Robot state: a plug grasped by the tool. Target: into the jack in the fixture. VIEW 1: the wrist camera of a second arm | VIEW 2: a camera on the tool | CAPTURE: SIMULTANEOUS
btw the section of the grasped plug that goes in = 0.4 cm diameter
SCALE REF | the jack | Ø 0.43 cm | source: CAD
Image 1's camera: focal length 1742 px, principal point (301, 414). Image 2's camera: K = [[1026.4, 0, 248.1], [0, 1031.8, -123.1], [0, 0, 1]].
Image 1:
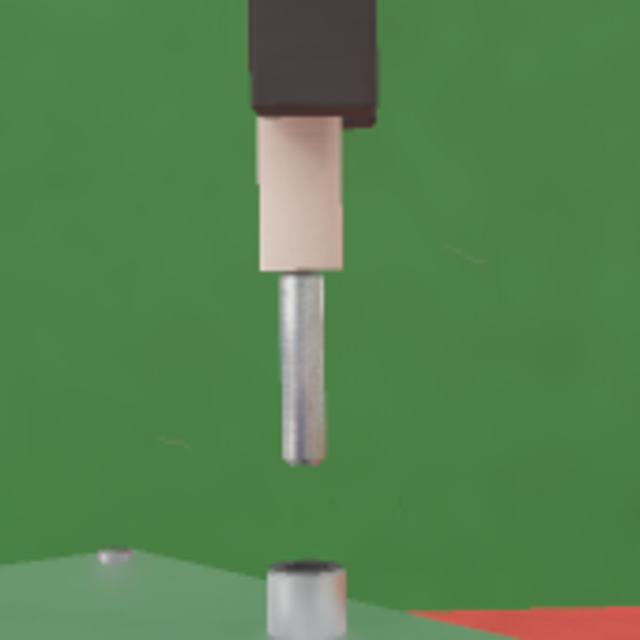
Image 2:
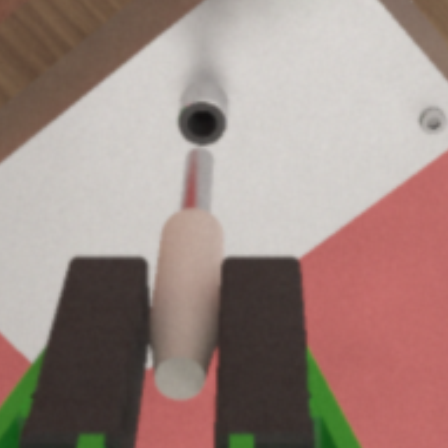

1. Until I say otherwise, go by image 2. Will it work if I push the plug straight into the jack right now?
Yes. It's lined up and straight, so guide it straight in.
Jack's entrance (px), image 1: (306, 566)
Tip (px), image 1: (304, 463)
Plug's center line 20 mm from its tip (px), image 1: (300, 247)
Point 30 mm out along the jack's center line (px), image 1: (301, 244)
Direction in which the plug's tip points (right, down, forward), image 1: [0.01, 1.00, 0.09]
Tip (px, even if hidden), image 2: (199, 158)
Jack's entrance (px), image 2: (202, 123)
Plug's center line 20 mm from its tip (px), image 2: (191, 246)
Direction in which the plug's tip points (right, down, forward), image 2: [0.00, -0.25, 0.97]
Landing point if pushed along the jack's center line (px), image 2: (202, 124)
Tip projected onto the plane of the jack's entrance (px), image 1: (305, 567)
